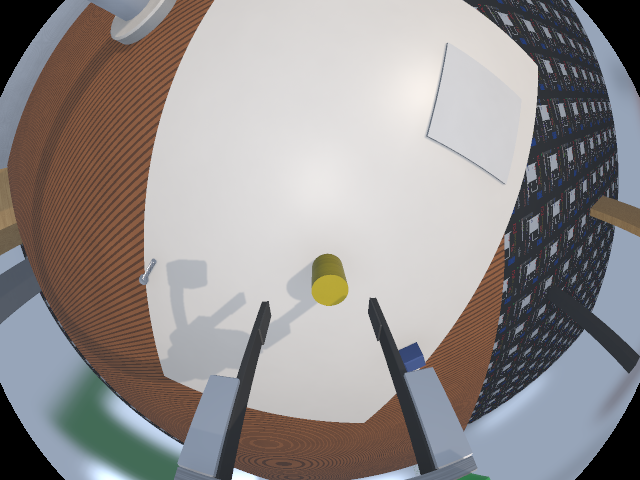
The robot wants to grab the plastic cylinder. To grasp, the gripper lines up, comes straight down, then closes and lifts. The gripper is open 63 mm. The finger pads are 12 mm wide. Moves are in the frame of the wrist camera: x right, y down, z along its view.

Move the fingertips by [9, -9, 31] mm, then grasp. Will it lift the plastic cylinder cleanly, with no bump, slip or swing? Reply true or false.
true

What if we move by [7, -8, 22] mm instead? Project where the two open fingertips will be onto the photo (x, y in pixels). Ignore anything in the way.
[286, 289] and [372, 285]

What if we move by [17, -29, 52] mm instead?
[302, 257] and [374, 254]

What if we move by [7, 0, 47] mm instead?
[290, 292] and [365, 289]
